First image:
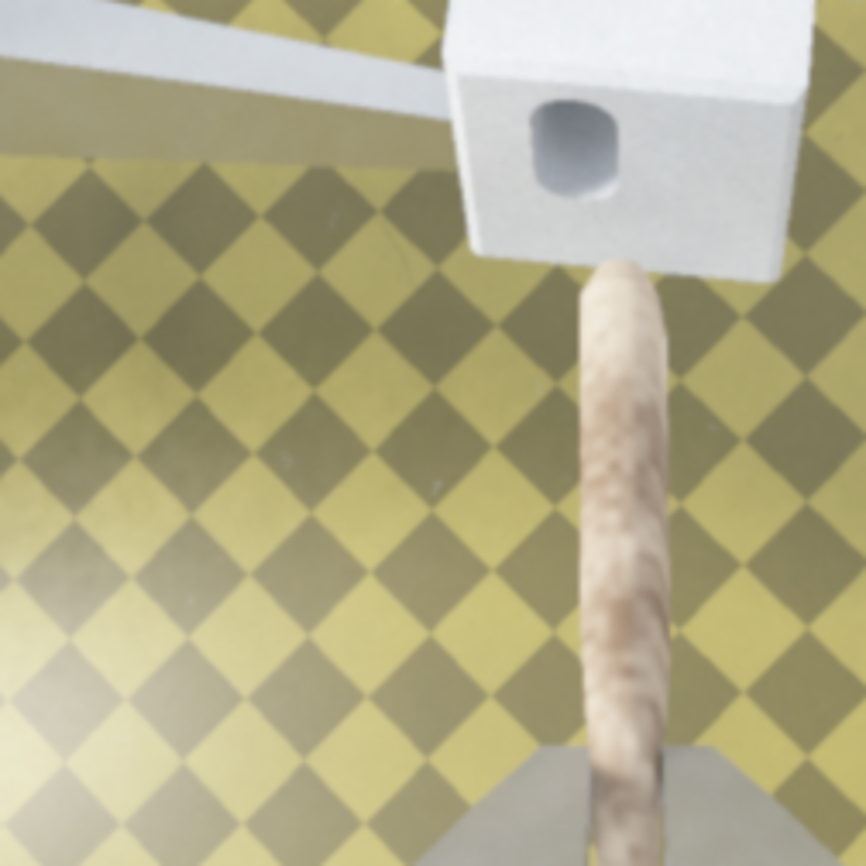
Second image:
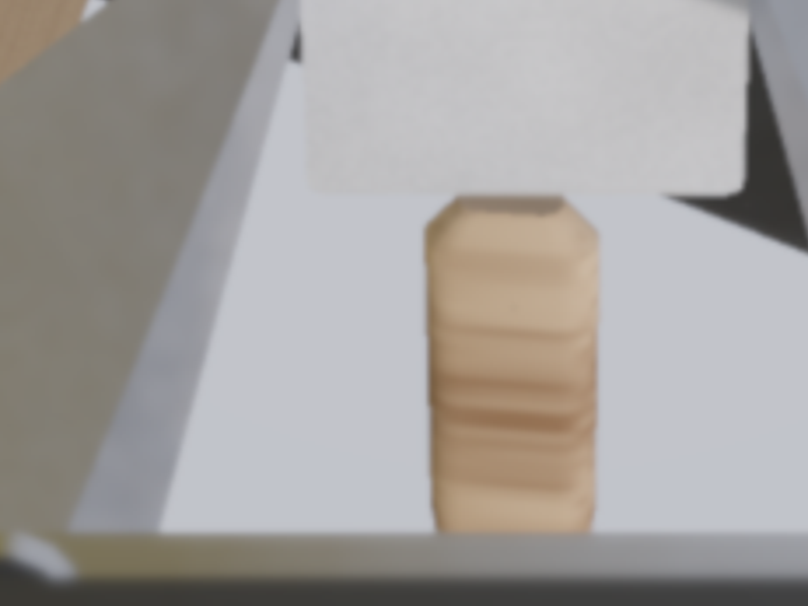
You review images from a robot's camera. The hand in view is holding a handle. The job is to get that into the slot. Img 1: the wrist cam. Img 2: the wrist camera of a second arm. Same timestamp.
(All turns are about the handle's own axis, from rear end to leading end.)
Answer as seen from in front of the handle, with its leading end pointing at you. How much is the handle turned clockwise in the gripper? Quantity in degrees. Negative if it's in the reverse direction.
+6

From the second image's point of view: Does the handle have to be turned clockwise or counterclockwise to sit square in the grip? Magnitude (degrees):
counterclockwise, 6°

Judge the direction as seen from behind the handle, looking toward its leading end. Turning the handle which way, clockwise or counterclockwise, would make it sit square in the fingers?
clockwise
